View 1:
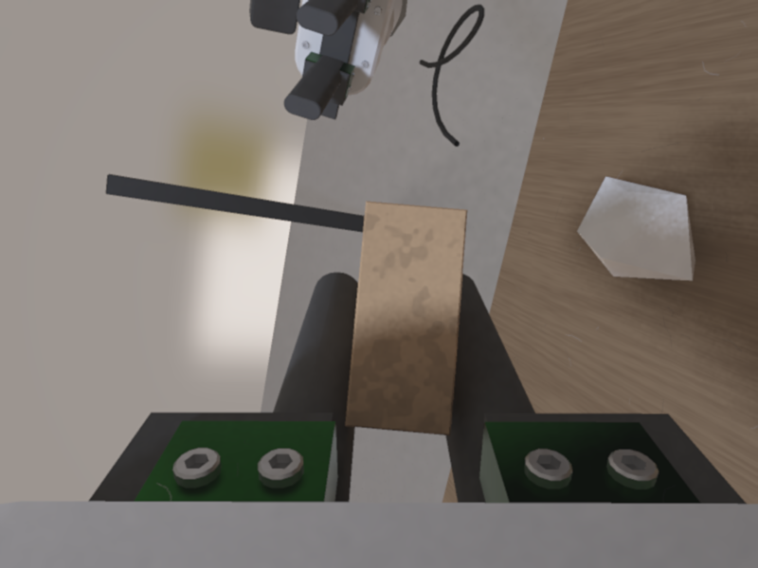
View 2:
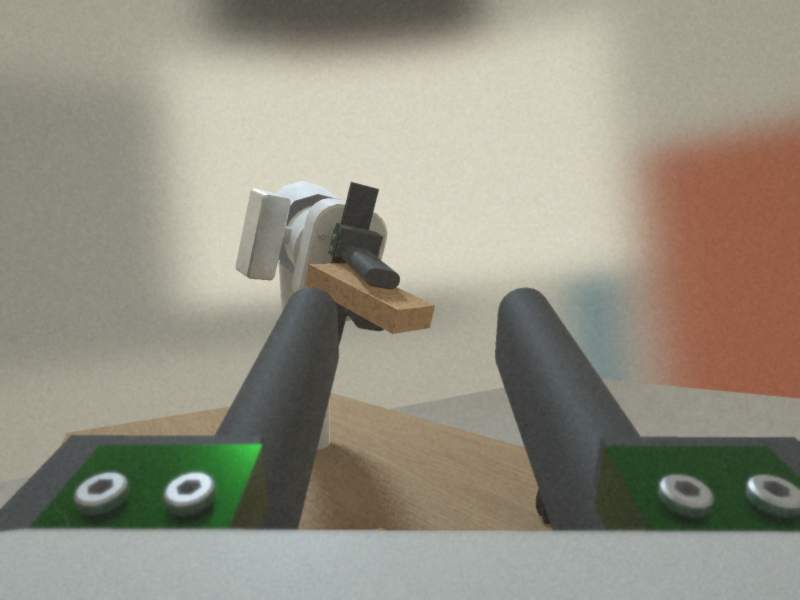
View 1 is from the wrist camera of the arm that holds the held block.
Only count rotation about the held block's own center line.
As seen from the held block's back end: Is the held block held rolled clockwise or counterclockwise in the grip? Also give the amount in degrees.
clockwise, 5 degrees

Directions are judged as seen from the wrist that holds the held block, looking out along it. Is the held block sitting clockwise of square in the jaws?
yes

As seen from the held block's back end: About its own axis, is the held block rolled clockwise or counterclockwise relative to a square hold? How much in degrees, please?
clockwise, 5 degrees

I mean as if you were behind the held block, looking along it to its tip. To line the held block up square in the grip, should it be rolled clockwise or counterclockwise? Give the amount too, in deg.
counterclockwise, 5 degrees
